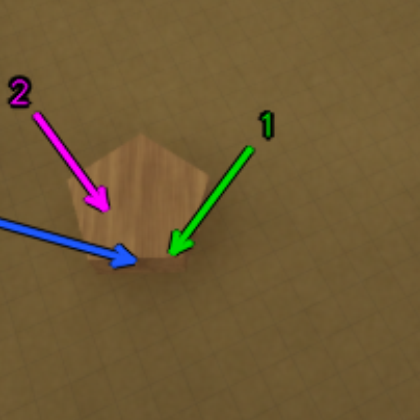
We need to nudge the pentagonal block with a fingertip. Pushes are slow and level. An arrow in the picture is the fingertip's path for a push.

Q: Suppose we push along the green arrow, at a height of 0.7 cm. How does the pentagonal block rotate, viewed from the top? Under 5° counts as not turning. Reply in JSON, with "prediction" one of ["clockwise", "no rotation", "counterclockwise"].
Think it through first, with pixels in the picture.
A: The push goes from (249, 149) to (173, 251).
In the picture, it goes mostly down.
The center of mass is at (140, 208).
The push's line passes right of the center of mass.
Pushing down, right of the center of mass, turns it clockwise.
Answer: {"prediction": "clockwise"}
